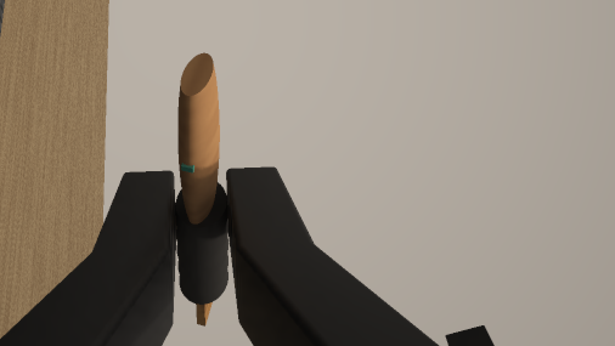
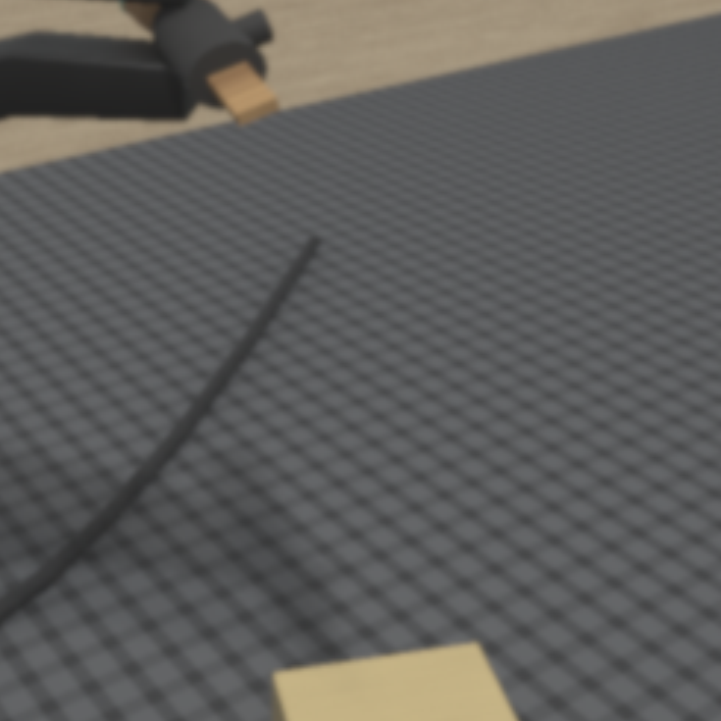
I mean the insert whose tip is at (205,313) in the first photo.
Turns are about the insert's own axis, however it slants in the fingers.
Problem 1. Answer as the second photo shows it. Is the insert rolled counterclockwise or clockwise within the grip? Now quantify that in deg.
counterclockwise, 18°
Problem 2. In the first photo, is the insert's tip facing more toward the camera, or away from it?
away
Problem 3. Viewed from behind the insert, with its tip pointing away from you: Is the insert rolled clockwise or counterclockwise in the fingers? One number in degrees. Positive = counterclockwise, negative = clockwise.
-18
